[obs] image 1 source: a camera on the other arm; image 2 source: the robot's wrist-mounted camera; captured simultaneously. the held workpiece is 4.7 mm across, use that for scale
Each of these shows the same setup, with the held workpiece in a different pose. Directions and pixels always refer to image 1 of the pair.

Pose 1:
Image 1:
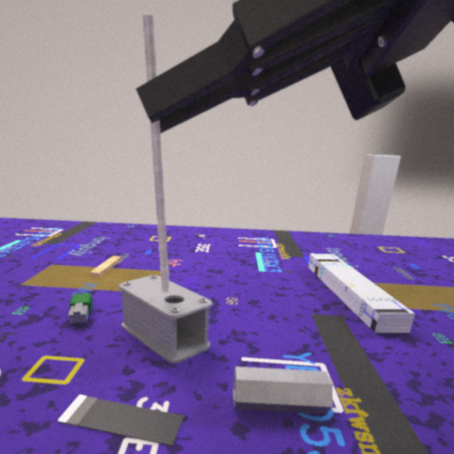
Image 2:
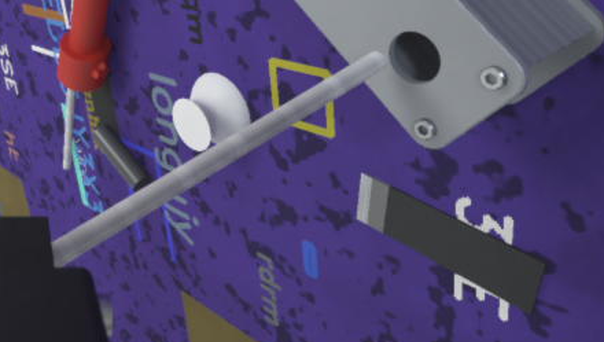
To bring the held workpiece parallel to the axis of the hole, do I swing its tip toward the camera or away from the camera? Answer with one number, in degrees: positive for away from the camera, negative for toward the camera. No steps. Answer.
-5
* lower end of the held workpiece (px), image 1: [165, 290]
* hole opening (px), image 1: [174, 299]

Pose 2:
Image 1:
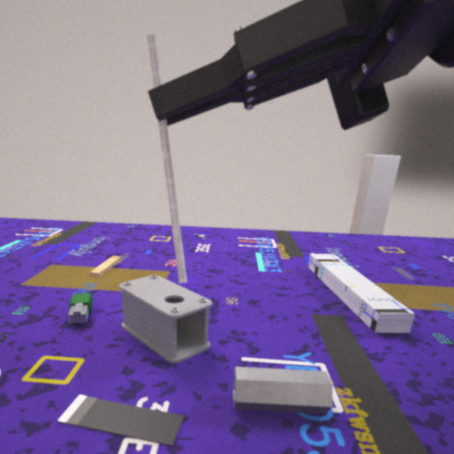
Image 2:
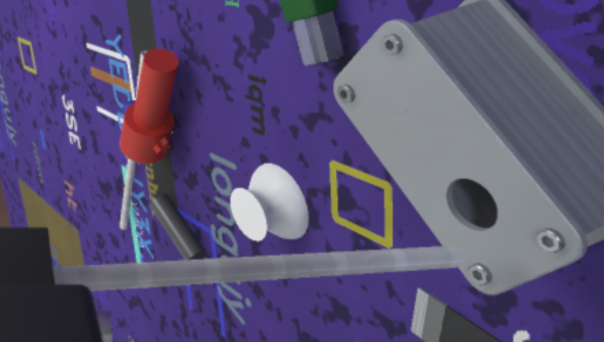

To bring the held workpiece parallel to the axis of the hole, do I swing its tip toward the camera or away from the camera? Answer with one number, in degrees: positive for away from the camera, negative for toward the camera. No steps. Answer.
16
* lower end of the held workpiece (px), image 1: [183, 282]
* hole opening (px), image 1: [174, 299]
